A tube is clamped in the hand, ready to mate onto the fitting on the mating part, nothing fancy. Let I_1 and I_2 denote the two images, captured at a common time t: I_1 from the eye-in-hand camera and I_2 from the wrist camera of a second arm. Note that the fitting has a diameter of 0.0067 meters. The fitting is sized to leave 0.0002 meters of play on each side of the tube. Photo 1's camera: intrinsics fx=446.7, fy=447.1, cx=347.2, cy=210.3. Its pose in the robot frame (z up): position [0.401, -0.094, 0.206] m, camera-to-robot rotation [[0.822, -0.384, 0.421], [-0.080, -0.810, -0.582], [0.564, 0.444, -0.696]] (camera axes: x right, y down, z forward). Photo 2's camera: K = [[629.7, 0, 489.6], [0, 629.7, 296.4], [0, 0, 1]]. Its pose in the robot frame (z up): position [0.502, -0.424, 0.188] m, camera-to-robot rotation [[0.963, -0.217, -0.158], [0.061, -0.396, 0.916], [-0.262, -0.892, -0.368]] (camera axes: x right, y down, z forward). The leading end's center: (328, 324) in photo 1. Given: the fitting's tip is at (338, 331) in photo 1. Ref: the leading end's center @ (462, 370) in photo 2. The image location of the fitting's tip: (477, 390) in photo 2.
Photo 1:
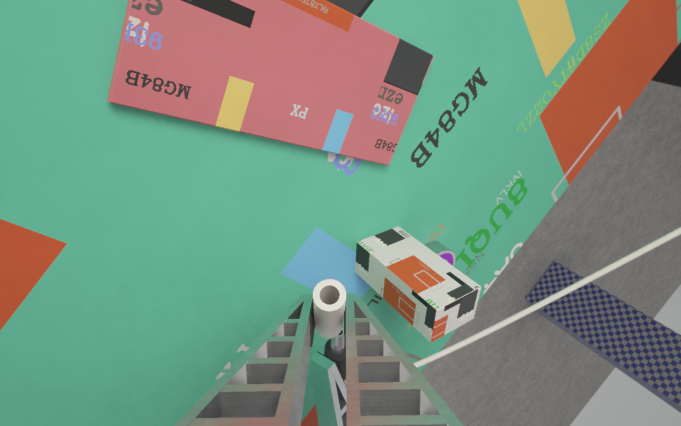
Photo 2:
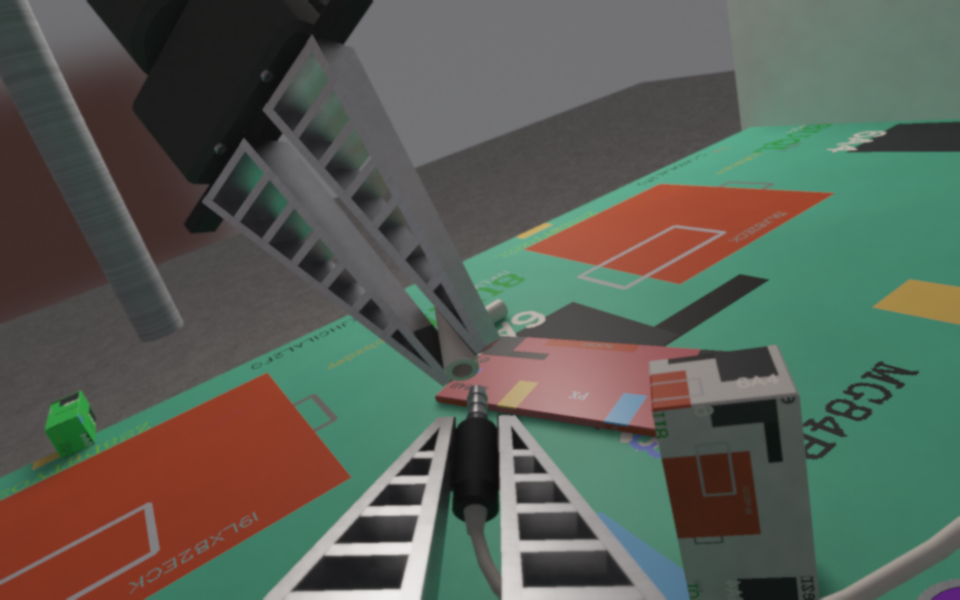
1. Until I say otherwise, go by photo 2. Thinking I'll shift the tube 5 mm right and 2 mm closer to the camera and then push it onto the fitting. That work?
Not yet. Tilt the tube's rear end 10° right and 7° farther from the camera, pivoting on its leading end. Then make that move, and guide it straight on.
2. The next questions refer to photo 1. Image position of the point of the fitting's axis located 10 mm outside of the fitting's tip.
(339, 320)
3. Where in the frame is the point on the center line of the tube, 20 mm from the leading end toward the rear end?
(329, 309)
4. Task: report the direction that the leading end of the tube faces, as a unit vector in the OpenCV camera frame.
[-0.04, 0.51, 0.86]
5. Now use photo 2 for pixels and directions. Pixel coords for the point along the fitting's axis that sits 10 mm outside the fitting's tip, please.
(477, 368)
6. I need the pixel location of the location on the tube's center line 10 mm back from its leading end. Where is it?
(458, 348)
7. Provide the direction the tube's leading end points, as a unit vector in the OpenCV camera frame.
[0.18, 0.69, -0.70]
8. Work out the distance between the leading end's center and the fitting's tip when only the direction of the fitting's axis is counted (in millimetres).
11
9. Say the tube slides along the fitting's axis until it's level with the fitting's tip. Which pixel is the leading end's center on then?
(461, 395)
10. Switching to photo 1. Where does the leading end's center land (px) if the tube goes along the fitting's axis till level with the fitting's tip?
(328, 337)
